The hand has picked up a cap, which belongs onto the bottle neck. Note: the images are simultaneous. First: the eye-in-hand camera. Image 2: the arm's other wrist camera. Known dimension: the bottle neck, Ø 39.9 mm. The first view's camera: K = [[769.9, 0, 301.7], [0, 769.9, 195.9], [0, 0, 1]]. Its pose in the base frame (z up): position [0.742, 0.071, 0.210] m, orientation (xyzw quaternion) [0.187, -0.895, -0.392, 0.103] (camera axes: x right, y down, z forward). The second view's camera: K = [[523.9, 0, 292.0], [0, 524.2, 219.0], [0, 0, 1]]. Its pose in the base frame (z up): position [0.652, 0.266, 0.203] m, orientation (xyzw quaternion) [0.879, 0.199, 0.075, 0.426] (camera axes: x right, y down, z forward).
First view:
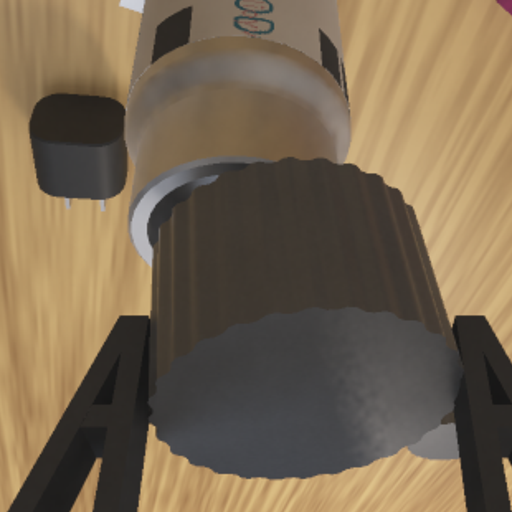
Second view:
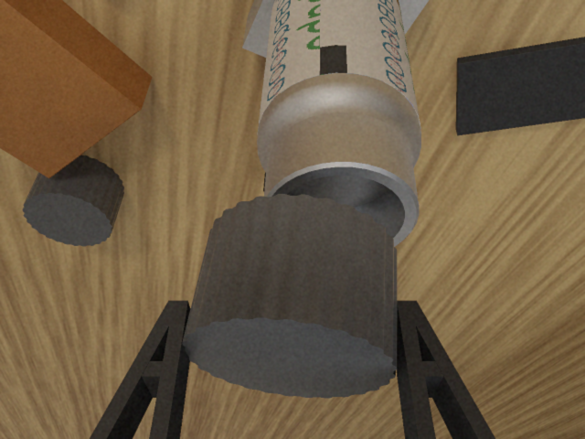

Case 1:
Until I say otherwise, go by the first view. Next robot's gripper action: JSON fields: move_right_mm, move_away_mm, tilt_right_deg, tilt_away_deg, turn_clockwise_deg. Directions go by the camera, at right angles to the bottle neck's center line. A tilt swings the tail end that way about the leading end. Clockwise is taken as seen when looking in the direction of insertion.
{"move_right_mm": -9.4, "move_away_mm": 3.6, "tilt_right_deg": -4, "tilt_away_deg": 4, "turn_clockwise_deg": 0}
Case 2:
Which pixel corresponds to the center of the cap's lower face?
(288, 258)
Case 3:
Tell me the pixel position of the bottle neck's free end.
(236, 235)
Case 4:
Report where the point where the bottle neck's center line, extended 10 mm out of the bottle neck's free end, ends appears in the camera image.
(235, 279)
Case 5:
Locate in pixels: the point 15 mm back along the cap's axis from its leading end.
(298, 327)
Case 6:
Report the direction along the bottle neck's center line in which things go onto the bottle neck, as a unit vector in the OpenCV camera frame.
[-0.04, -0.74, 0.67]
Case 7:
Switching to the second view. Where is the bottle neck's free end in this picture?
(340, 219)
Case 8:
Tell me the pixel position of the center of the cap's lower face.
(301, 251)
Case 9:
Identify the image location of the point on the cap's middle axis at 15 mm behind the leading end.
(295, 305)
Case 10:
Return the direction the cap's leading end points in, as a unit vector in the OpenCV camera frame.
[0.11, -0.81, 0.57]
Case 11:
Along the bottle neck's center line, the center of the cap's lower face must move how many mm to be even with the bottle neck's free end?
8 mm
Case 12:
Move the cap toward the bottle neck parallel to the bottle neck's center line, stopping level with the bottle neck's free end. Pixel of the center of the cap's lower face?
(302, 226)
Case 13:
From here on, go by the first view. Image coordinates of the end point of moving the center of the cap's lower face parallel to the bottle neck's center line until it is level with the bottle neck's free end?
(287, 222)
